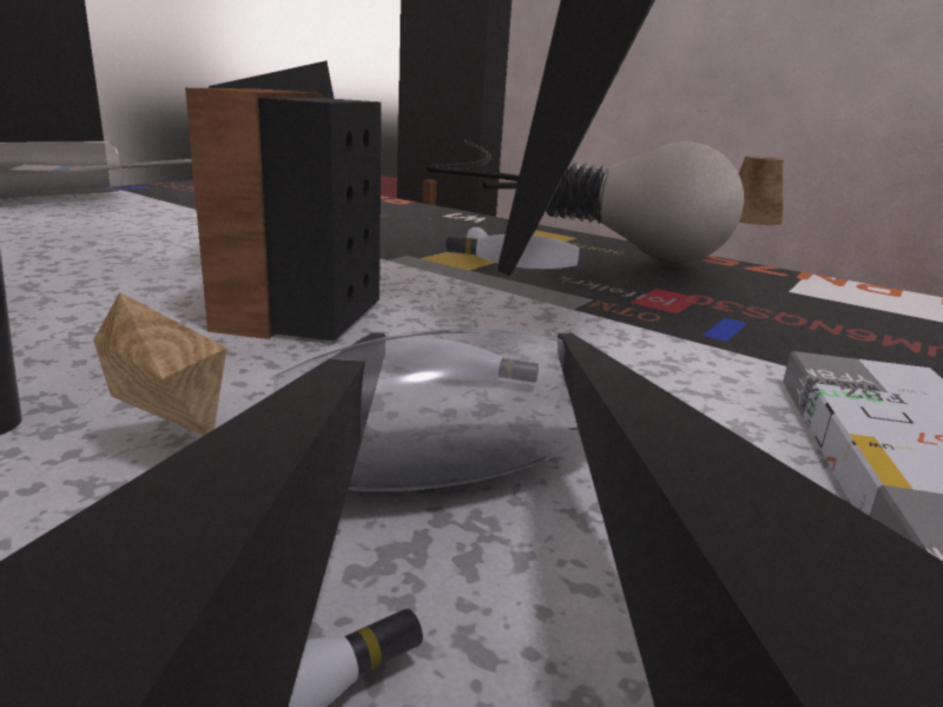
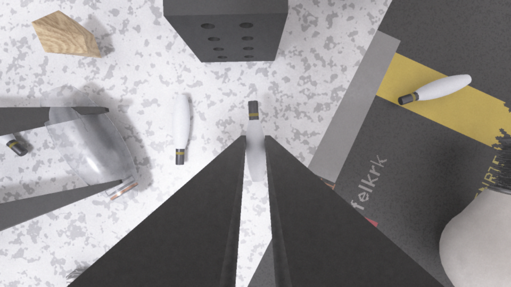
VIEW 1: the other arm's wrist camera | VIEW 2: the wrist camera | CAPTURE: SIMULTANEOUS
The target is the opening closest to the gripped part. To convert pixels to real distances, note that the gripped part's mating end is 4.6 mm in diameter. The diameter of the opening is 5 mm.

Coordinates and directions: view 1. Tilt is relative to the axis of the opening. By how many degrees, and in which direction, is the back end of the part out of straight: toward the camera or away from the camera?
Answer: 2°, away from the camera

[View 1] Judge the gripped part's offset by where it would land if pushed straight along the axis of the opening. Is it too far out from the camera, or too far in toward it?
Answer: Too far out from the camera, 1.5 mm.

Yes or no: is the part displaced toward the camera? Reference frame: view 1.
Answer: No
